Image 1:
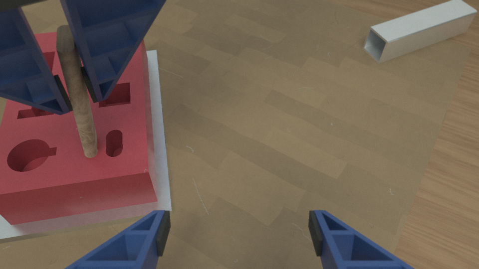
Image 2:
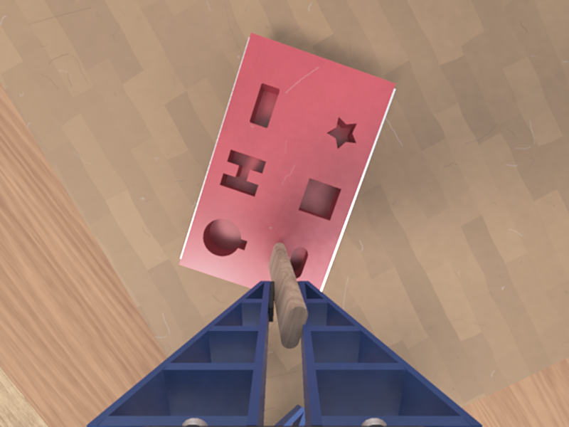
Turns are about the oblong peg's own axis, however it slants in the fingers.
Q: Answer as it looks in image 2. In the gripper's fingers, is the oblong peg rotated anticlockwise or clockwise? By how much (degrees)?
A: 17° clockwise
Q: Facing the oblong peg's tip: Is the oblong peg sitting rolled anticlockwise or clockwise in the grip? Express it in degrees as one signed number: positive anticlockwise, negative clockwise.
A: 17
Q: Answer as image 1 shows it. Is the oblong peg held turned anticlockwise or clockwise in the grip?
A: clockwise
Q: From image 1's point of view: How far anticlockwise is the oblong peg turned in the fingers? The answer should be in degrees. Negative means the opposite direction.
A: -17
